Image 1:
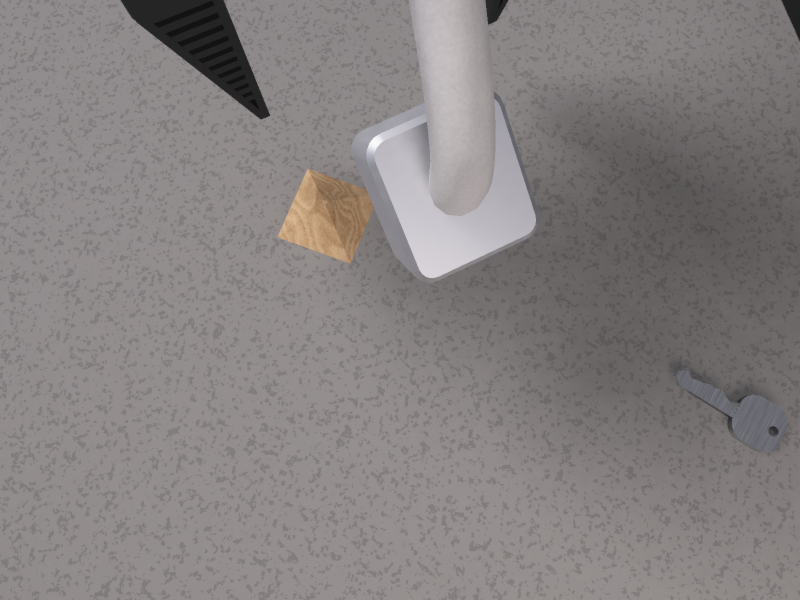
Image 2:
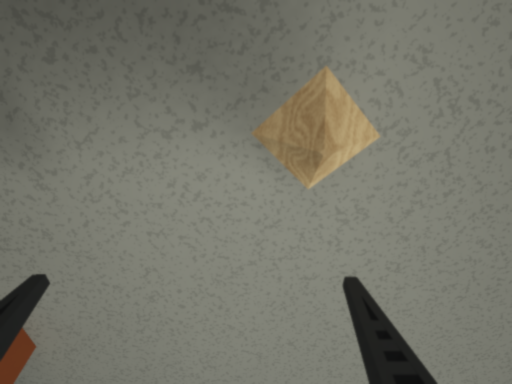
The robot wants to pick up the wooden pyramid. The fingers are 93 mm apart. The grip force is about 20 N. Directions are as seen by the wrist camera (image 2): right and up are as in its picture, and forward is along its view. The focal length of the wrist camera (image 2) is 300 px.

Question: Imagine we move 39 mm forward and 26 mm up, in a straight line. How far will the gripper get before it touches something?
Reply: About 40 mm

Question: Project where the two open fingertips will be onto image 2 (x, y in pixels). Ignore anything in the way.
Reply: (108, 195) and (317, 198)

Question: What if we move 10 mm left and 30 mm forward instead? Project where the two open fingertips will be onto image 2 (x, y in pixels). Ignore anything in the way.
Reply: (73, 258) and (298, 259)

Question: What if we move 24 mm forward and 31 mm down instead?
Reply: (90, 340) and (325, 341)

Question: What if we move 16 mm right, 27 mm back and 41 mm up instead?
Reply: (37, 128) and (448, 135)

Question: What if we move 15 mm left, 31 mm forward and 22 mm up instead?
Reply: (62, 203) and (286, 205)

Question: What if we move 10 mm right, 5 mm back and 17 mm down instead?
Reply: (69, 340) and (382, 341)

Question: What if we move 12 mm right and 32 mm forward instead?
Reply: (128, 256) and (348, 258)

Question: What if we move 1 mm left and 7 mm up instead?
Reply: (43, 255) and (338, 258)
